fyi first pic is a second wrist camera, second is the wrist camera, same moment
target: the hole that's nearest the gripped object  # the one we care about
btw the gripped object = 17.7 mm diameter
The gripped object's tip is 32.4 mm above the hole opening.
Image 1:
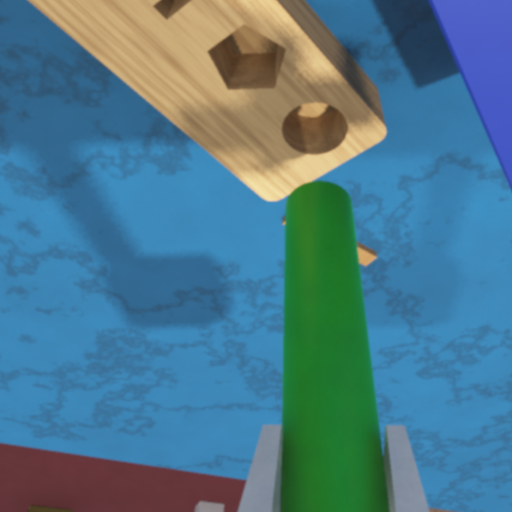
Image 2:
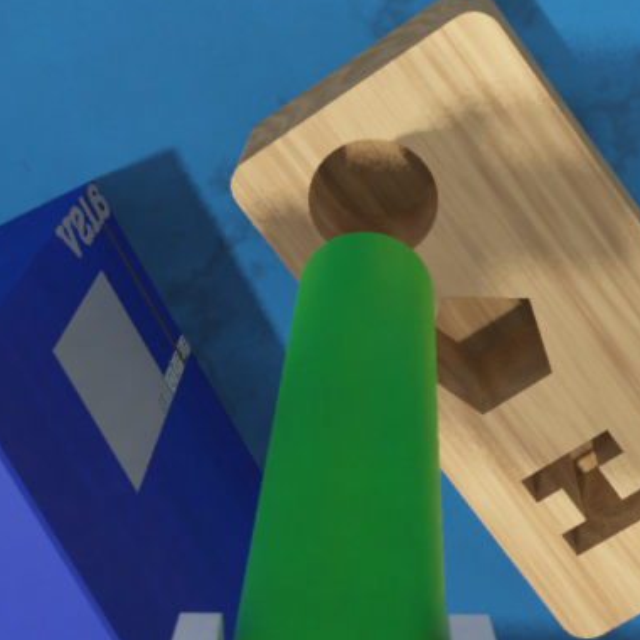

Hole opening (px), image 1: (314, 129)
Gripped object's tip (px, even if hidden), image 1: (318, 202)
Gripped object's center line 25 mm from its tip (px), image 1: (322, 274)
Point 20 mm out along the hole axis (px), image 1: (317, 172)
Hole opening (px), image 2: (373, 200)
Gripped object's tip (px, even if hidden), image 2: (366, 288)
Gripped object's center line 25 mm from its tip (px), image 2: (358, 394)
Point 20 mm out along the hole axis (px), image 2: (368, 250)
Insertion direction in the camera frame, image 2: [0.07, -0.23, 0.97]
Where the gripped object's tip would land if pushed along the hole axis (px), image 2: (373, 202)
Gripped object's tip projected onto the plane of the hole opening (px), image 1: (314, 129)
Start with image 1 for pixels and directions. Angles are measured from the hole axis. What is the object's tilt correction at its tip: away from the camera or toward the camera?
The tip needs 3° toward the camera.
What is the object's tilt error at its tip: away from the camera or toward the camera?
The tip is off by 3° away from the camera.
